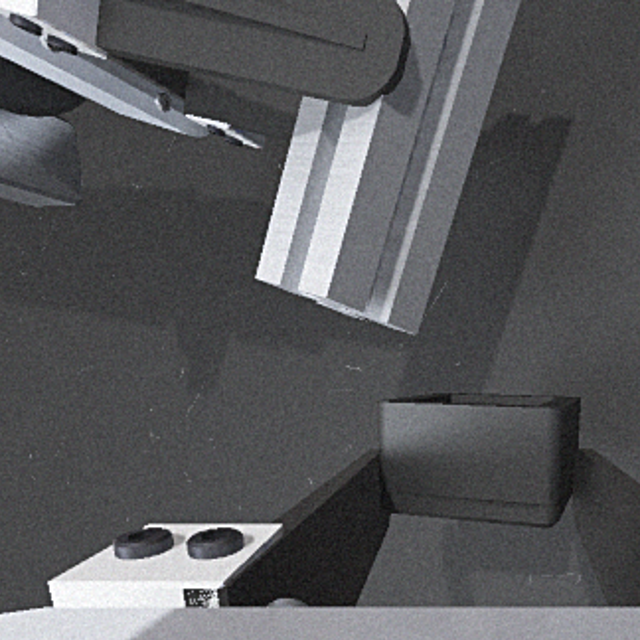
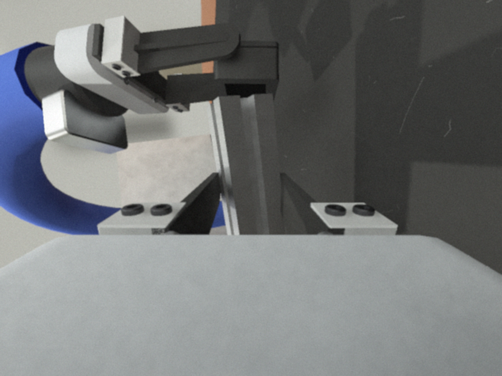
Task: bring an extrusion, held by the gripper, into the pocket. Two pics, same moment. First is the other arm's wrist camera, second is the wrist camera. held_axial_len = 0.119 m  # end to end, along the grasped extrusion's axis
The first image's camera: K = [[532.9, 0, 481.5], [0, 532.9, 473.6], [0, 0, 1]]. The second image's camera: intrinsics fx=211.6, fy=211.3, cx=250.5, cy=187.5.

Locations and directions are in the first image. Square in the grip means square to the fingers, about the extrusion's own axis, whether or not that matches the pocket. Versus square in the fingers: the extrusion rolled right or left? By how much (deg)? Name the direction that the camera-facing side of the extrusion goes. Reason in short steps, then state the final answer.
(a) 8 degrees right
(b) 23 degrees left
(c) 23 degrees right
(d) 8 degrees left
Across its tip, its midline runs from (288, 287) to (380, 324)
Square in the fingers, that would run from (306, 292) to (364, 319)
So it's rolled about 23° left
Final answer: b

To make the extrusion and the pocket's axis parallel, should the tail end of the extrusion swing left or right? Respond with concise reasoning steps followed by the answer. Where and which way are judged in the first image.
Tip at (338, 307)
50 mm back along its center line: (395, 108)
If it were straight, that would be at (330, 91)
The difference has a component of 65.0 px right
At about 4.19 px/mm, that's 65.0 / 4.19 = 15.5 mm
Its tail end leans asin(15.5 / 50) = 18° that way, so its tip points left
Final answer: Left

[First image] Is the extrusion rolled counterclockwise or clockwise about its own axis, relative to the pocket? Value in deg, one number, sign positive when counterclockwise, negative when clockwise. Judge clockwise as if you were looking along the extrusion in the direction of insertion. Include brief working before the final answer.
Across its tip, its midline runs from (288, 287) to (380, 324)
Matched to the pocket, that would run from (305, 292) to (365, 319)
So it's rolled about 22° clockwise
Final answer: -22

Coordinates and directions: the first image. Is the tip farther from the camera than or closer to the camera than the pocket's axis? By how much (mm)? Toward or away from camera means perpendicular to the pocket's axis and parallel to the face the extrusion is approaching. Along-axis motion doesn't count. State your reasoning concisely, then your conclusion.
The first image: tip at (338, 307), pocket at (488, 399)
The second image: tip at (237, 100), pocket at (247, 94)
Let g be the gap along the axis, d the offset away from the first image's camera, and s the offset to the right in the first image
s ≈ -38.4 mm
In the first image it looks 23.0 mm out along the axis: 1.0 g + 0.06 d + 0.01 s = 23.0
In the second image it looks -5.7 mm across the axis (right is positive): 0.92 d + 0.4 s = -5.7
Solving: g = 22.8 mm, d = 10.5 mm
Final answer: Farther, 10.5 mm
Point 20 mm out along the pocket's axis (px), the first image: (489, 319)
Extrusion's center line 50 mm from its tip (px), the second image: (248, 184)
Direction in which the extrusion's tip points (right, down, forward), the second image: [-0.12, -0.96, -0.25]
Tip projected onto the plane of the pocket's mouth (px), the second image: (237, 61)
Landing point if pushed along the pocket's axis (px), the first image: (341, 395)
